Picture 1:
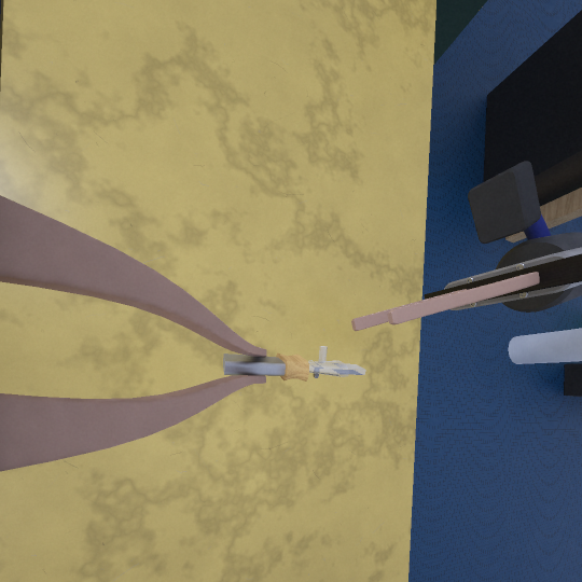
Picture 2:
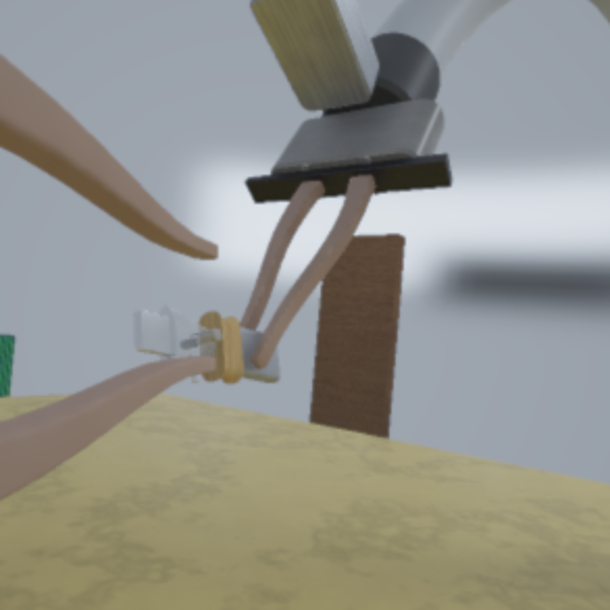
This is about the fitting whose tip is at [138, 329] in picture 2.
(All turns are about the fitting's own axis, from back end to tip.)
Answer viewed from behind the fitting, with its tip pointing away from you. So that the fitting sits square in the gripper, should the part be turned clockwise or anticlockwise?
anticlockwise

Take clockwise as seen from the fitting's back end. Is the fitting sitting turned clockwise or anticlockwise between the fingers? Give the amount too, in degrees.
15 degrees clockwise

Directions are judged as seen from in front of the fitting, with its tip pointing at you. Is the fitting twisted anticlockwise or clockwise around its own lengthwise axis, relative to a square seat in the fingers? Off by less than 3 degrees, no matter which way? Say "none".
anticlockwise
